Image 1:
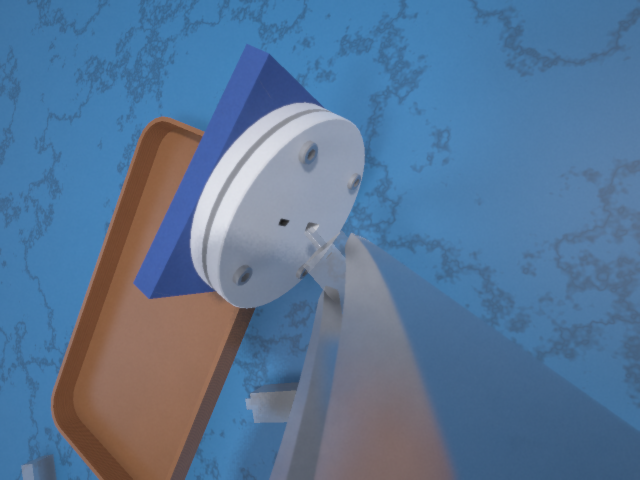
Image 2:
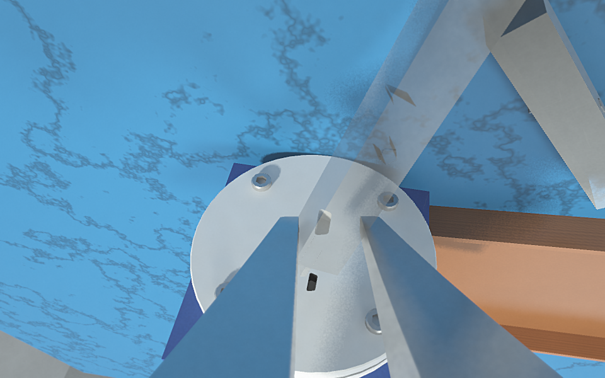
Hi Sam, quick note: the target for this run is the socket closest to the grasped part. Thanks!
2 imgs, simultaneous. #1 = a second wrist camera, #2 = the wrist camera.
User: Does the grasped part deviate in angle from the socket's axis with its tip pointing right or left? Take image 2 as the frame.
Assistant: left
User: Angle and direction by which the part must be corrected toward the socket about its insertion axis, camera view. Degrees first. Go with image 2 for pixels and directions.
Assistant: 10° clockwise
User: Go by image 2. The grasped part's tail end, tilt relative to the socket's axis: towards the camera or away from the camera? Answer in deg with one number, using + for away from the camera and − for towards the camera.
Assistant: 20
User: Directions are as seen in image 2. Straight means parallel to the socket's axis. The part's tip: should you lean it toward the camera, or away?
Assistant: away
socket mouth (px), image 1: (283,222)
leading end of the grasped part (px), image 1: (307,229)
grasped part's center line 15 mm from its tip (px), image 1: (339,267)
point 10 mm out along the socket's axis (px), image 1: (307,238)
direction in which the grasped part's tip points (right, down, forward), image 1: [-0.65, -0.76, -0.06]
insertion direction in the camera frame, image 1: [-0.77, -0.52, 0.38]
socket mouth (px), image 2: (312,282)
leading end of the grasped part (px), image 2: (302,270)
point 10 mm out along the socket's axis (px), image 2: (313,266)
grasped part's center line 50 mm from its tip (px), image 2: (400,109)
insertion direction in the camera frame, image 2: [0.00, 0.60, 0.80]
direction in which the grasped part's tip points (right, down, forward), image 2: [-0.41, 0.76, 0.51]
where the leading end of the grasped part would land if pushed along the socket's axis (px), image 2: (302,284)
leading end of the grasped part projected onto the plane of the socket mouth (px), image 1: (285,215)
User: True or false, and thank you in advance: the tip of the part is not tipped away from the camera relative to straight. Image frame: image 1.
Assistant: True
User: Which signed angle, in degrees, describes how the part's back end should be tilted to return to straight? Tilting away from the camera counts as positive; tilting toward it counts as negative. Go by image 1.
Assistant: -26°
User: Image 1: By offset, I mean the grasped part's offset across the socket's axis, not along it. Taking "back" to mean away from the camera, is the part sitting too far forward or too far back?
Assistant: too far forward
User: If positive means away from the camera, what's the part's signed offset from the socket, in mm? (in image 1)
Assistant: -2 mm
